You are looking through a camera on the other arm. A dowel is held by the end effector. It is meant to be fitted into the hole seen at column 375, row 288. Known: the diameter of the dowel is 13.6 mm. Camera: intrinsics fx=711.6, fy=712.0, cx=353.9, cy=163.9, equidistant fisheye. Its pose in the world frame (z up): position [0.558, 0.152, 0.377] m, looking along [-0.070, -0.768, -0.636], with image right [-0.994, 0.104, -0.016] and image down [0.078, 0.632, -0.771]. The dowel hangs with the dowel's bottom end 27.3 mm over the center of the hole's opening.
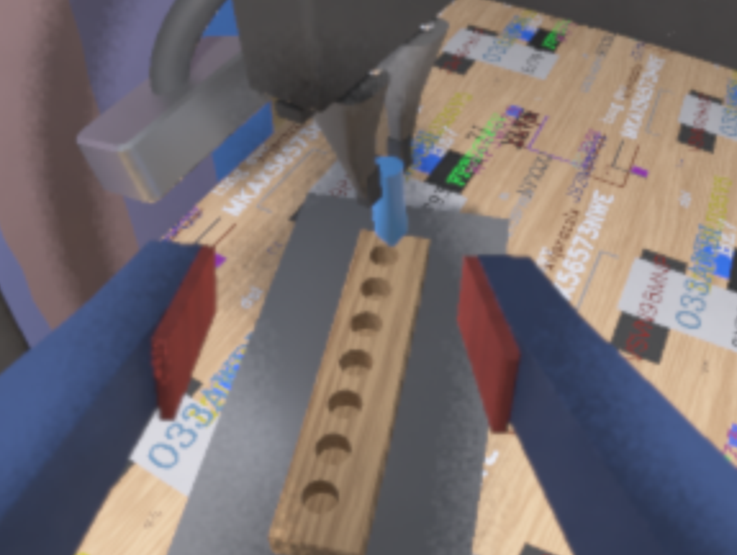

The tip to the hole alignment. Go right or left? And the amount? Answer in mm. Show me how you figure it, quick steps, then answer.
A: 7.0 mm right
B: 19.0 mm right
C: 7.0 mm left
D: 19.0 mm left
Tip at (392, 243), hole at (375, 288)
Gap along the axis ≈ 27.3 mm
Pushed straight in, it lands at (391, 285)
Its miss has a component of 15.4 px right
Scale that way ≈ 2.2 px/mm
Offset = 15.4 / 2.2 = 7.0 mm
=> C

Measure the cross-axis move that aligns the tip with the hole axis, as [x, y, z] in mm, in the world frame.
[7.2, 1.2, 0.0]

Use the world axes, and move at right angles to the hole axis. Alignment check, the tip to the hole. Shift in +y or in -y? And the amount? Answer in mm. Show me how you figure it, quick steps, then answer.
Move right ≈ -7.0 mm, along [-0.99, 0.15, 0.00]
Move away from the camera ≈ -2.2 mm, along [-0.15, -0.99, 0.00]
y: -7.0 × 0.15 + -2.2 × -0.99 = 1.1 mm
=> +y, 1.1 mm

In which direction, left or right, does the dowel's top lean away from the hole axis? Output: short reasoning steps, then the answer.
Tip at (392, 243)
30 mm back along its center line: (387, 188)
If it were straight, that would be at (393, 191)
The difference has a component of 6.1 px left
At about 2.49 px/mm, that's 6.1 / 2.49 = 2.4 mm
Its top leans asin(2.4 / 30) = 5° that way, so its tip points right
=> Left

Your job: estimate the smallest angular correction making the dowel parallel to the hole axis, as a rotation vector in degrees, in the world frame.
[-4, -4, 0]

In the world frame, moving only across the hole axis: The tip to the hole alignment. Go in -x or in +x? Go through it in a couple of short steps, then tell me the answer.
Move right ≈ -7.0 mm, along [-0.99, 0.15, 0.00]
Move away from the camera ≈ -2.2 mm, along [-0.15, -0.99, 0.00]
x: -7.0 × -0.99 + -2.2 × -0.15 = 7.3 mm
=> +x

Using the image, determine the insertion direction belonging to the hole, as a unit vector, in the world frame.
[0.00, 0.00, -1.00]

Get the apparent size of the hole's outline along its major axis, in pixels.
31 px

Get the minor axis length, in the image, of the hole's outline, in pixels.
23 px

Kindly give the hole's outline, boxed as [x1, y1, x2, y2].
[360, 276, 391, 300]

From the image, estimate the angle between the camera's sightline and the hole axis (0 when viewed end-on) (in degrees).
40 degrees
